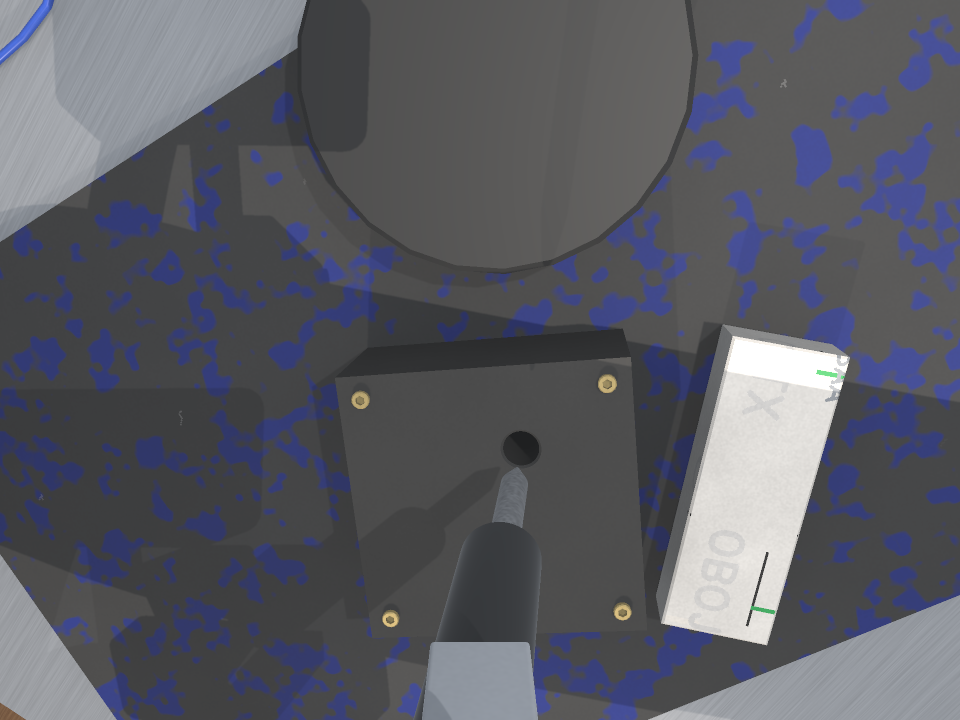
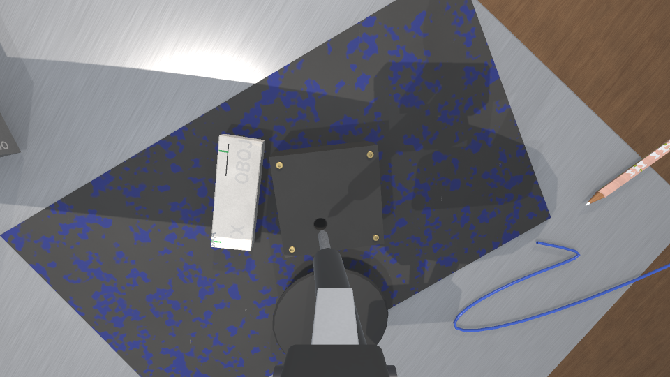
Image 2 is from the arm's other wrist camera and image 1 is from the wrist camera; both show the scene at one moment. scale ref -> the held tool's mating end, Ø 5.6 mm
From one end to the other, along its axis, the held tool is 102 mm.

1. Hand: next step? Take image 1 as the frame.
It's lined up and straight, so guide it straight in.
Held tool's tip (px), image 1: [517, 468]
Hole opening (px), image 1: [521, 449]
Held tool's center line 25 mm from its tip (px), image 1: [508, 519]
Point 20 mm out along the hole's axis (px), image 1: [514, 482]
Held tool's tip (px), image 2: [321, 230]
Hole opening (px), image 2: [320, 224]
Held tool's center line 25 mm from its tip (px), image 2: [325, 247]
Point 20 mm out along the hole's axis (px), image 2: [322, 236]
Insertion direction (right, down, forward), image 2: [-0.11, -0.24, 0.97]
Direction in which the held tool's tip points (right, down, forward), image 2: [-0.11, -0.23, 0.97]
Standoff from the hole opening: 11 mm
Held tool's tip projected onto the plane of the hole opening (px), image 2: [320, 223]
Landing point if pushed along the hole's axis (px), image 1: [520, 451]
